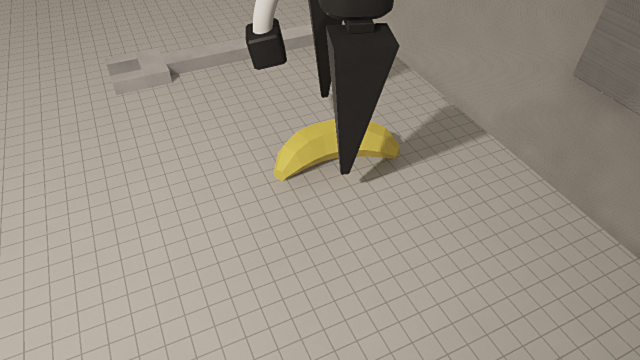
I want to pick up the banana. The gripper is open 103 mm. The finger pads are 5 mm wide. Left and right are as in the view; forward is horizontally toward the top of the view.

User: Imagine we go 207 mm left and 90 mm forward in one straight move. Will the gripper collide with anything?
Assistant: No.
